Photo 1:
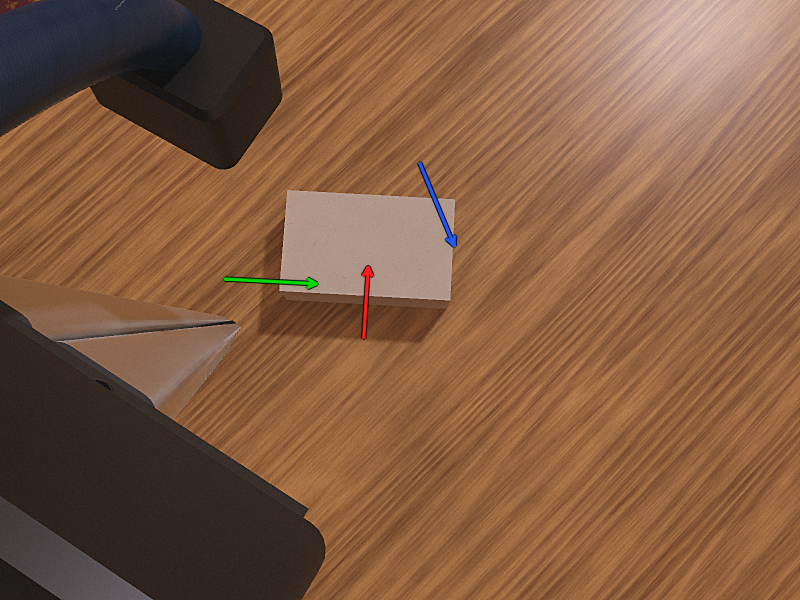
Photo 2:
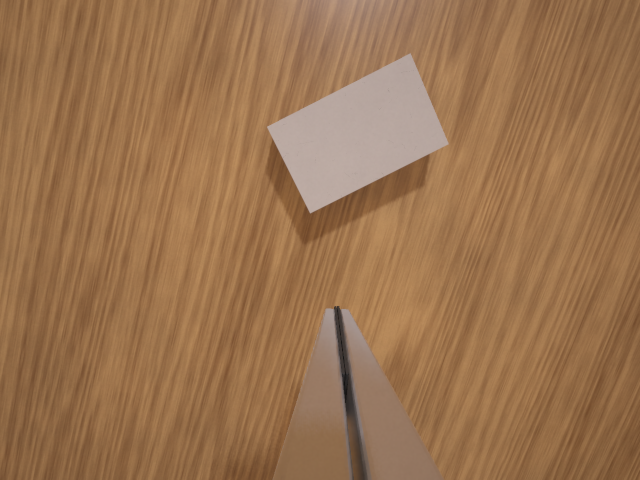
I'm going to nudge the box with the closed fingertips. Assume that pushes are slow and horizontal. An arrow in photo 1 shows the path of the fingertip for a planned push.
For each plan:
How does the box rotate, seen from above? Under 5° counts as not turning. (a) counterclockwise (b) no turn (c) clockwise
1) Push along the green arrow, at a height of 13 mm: a
